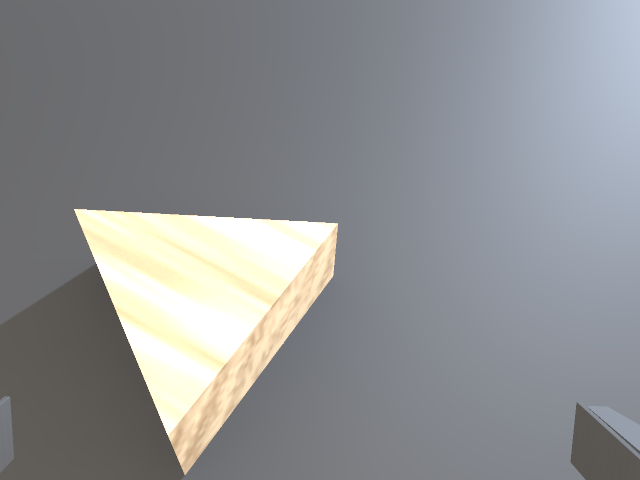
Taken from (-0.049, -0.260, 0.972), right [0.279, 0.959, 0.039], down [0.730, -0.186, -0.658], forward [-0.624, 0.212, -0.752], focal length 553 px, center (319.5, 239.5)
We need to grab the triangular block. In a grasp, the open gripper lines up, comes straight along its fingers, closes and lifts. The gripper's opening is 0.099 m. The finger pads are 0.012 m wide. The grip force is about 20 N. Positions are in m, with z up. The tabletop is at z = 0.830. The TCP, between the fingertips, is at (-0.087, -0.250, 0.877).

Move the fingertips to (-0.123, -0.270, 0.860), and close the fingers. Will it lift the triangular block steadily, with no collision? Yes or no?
No
